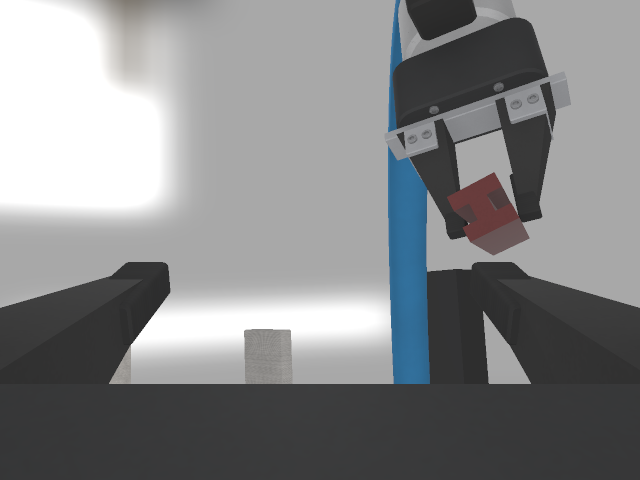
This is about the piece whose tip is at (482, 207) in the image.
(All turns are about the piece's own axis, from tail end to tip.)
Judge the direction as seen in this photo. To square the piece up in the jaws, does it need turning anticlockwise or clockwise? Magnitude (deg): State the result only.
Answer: 13° clockwise

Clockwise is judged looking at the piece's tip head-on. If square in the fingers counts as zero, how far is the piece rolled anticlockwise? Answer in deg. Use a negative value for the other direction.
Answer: 13

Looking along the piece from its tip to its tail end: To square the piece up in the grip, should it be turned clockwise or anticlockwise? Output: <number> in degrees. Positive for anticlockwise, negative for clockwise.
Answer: -13

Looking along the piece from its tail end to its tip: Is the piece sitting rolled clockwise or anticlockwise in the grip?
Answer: clockwise

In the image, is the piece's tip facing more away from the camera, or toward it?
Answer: toward
